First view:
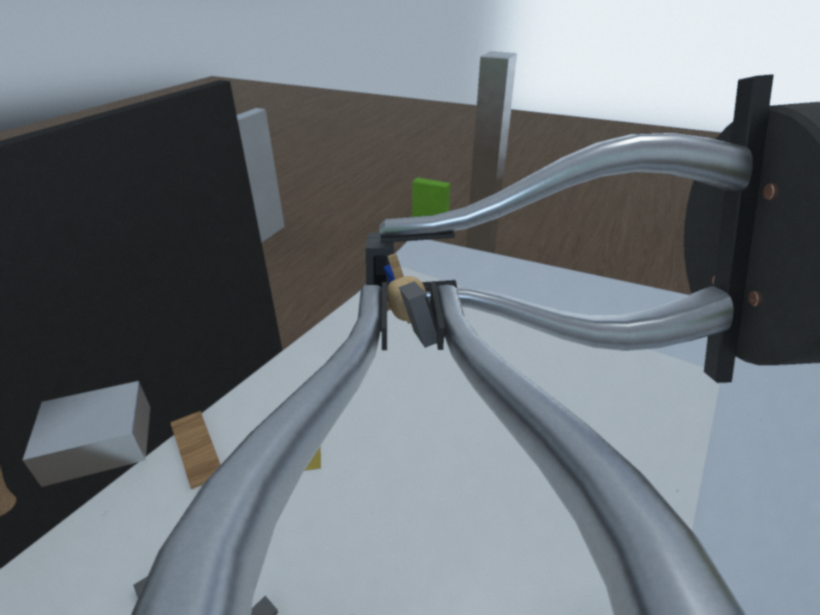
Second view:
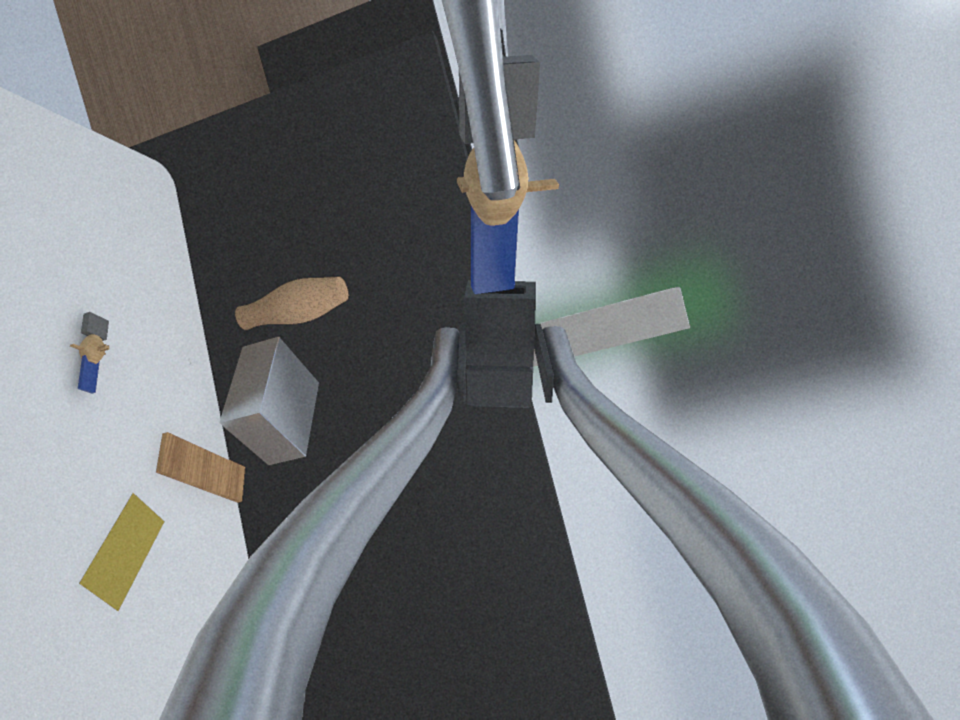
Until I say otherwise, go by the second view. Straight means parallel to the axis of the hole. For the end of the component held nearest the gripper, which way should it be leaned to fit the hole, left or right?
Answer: left
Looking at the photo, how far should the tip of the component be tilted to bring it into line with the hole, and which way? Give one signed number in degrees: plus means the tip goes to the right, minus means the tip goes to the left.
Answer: 2°
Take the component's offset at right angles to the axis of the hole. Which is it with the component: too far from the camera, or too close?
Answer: Too close to the camera, 4 mm.
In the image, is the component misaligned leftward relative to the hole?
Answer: Yes
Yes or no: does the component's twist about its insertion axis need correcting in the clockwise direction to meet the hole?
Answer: Yes
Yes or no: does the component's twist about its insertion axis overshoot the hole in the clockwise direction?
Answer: No
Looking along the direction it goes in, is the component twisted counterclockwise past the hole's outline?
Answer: Yes.
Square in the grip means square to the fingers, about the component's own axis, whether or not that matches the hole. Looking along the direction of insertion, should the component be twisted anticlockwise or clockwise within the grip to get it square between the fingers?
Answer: clockwise
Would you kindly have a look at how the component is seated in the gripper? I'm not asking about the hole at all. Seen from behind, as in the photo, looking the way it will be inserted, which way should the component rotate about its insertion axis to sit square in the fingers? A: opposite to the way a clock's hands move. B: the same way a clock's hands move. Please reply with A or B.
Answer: B
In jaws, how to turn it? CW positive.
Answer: +18°
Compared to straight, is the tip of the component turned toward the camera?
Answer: No
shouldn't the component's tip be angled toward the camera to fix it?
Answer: yes
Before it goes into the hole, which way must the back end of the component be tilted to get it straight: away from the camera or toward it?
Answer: The back end must be tilted 10° away from the camera.
